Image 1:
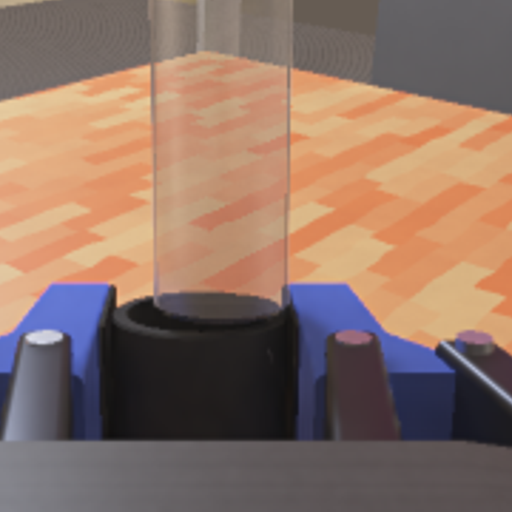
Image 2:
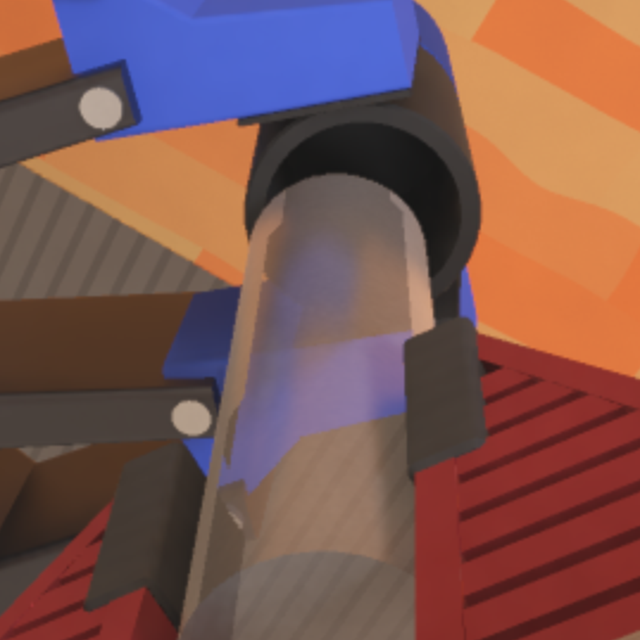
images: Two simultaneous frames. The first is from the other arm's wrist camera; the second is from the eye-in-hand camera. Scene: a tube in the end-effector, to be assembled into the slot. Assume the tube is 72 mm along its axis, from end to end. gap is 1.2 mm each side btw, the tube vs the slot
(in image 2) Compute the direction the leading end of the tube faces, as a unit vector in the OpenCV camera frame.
[-0.01, -0.36, 0.93]
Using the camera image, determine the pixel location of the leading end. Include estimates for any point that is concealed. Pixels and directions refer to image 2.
(337, 254)
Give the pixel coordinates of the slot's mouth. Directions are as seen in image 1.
(198, 311)
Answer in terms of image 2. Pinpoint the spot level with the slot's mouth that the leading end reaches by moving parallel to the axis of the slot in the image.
(337, 248)
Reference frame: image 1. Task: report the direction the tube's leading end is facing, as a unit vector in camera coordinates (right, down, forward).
[0.00, 0.99, 0.17]
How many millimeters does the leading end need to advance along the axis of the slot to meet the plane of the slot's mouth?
1.6 mm
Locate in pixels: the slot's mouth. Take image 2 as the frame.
(362, 215)
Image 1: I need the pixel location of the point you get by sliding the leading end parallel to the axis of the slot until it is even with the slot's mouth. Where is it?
(221, 317)
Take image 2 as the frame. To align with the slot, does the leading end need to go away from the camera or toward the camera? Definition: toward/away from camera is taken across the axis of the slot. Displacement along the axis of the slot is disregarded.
toward
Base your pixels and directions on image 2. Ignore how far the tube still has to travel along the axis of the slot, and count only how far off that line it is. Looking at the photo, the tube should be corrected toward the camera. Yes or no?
Yes
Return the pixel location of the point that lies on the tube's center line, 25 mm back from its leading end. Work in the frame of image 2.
(334, 354)
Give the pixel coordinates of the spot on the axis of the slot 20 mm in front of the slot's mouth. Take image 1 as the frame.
(198, 179)
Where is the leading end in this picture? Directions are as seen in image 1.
(221, 307)
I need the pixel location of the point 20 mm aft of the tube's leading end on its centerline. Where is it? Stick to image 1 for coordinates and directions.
(220, 171)
